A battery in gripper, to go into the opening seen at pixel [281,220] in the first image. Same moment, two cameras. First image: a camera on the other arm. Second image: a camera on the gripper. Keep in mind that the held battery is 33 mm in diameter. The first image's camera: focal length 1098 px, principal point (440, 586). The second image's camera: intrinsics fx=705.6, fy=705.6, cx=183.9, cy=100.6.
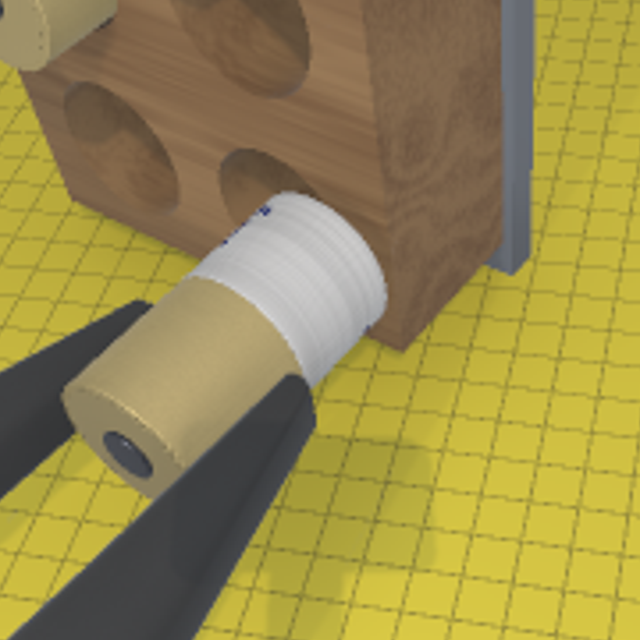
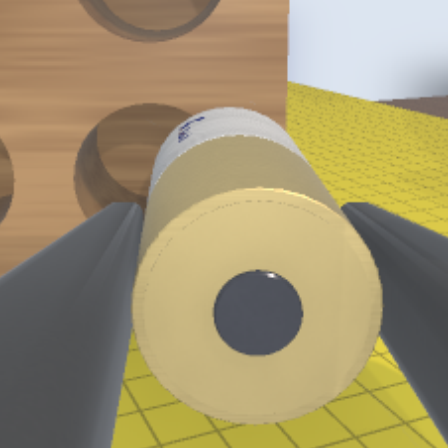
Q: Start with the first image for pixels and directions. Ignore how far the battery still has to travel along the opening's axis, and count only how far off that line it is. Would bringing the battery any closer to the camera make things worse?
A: Yes

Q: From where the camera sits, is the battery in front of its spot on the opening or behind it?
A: in front
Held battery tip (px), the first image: (324, 260)
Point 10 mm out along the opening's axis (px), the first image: (252, 247)
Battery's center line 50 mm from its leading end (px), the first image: (168, 414)
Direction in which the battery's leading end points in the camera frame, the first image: [0.56, -0.72, 0.41]
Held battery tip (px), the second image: (228, 182)
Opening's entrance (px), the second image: (150, 179)
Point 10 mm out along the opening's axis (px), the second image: (148, 192)
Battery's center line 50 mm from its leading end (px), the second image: (249, 276)
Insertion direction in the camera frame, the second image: [0.00, -0.16, 0.99]
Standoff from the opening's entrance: 6 mm
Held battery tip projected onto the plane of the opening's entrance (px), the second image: (226, 174)
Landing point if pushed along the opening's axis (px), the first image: (342, 243)
